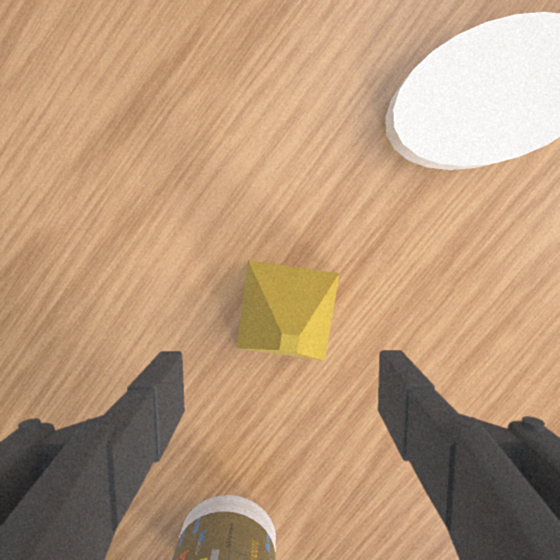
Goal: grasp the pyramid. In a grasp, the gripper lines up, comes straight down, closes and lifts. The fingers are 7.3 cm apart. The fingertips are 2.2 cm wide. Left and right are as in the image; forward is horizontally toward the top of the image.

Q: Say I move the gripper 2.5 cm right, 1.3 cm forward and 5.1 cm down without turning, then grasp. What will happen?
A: It's held firmly, and lifts cleanly.

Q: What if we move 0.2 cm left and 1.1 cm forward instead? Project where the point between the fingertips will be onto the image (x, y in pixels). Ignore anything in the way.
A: (274, 354)

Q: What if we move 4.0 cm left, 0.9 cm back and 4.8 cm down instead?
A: (199, 361)

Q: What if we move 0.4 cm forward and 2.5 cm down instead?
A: (280, 350)

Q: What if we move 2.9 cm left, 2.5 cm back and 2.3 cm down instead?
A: (214, 415)

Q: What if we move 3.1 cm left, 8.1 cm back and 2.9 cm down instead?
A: (215, 520)

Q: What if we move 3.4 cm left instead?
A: (189, 381)
